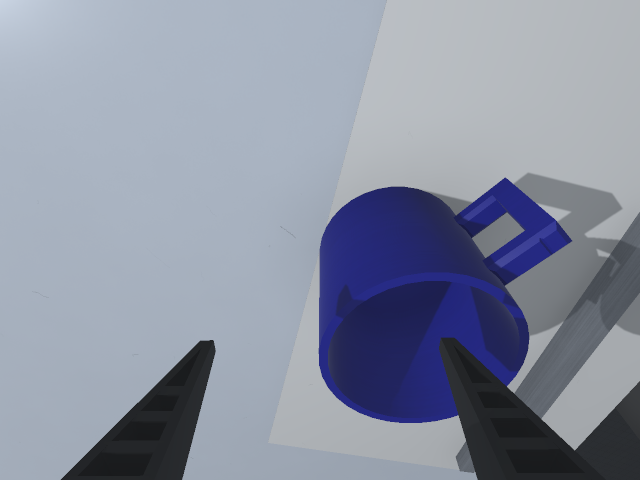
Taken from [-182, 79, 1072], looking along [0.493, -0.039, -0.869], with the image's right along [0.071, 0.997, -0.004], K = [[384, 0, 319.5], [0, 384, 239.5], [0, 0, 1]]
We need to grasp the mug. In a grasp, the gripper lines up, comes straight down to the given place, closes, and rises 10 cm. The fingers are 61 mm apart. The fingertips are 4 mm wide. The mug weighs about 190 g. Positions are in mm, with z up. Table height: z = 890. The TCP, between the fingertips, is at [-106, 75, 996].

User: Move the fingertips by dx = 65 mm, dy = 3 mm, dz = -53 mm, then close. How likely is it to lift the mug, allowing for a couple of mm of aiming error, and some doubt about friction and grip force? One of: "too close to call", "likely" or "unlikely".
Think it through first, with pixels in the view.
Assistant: Open fingertips: [275, 363] and [403, 362]
Their height above the table: 53 mm
Way in: clear.
The fingers overlap it by 24 mm from their tips.
Width at the pads: 13 mm
Once gripped, the pads press on it about 5° from head-on.
Weight: about 190 g
Center of mass: [410, 280], 44 mm horizontally from the middle of where it's gripped
The pads can hold that.
Answer: likely

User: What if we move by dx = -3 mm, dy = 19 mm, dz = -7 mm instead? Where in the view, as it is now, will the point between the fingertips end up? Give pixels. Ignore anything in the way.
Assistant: [391, 314]

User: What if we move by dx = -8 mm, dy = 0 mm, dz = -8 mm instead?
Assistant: [325, 301]

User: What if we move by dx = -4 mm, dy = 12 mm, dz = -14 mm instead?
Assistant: [364, 296]

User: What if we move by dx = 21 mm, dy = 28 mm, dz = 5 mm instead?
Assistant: [429, 407]

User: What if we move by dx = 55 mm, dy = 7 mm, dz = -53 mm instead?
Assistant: [347, 347]

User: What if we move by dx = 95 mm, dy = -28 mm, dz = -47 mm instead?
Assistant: [282, 417]
